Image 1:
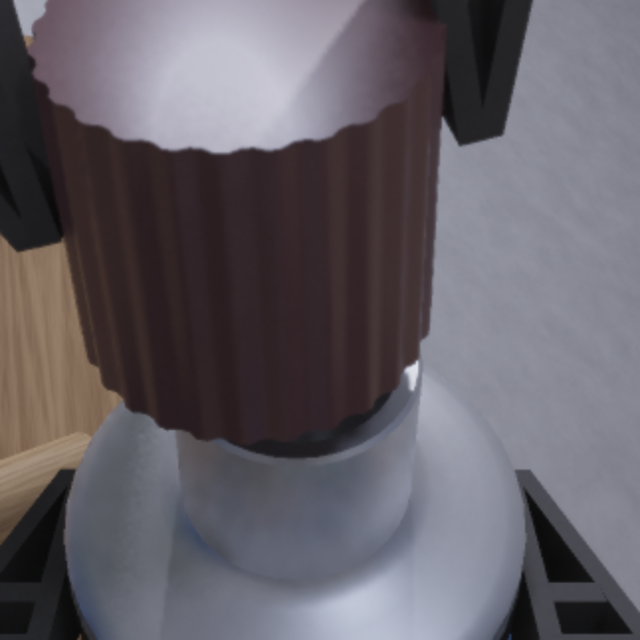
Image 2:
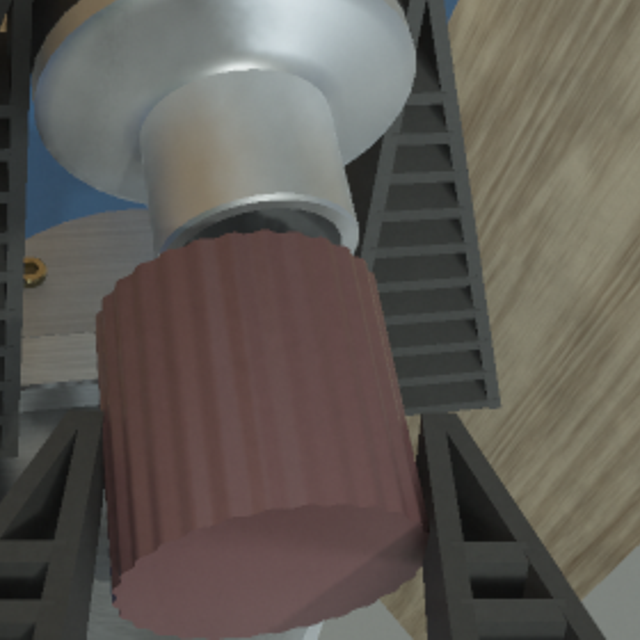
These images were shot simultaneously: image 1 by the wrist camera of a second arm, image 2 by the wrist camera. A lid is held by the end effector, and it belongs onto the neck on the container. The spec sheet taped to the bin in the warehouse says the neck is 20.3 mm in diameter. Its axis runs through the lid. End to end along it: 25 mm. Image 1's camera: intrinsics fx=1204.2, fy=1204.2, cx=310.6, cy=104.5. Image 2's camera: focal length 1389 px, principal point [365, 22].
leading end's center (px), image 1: [256, 302]
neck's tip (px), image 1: [296, 356]
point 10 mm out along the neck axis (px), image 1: [297, 267]
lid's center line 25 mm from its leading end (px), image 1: [238, 28]
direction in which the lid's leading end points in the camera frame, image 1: [0.02, 0.81, 0.59]
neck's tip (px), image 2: [259, 256]
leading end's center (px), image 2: [238, 312]
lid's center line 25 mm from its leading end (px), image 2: [274, 572]
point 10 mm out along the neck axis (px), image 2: [276, 347]
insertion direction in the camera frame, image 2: [-0.21, -0.75, 0.63]
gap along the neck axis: 6.1 mm
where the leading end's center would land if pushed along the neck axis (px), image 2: [228, 257]
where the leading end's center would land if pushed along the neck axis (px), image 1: [258, 354]
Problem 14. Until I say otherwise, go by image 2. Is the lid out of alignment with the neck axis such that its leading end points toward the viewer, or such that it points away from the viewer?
away
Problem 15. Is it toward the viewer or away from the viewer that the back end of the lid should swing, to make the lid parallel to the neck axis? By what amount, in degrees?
away, 2 degrees
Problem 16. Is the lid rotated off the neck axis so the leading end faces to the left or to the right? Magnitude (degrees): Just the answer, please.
right, 1 degree
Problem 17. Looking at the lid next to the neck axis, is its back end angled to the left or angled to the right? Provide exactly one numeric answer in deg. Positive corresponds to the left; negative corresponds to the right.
1
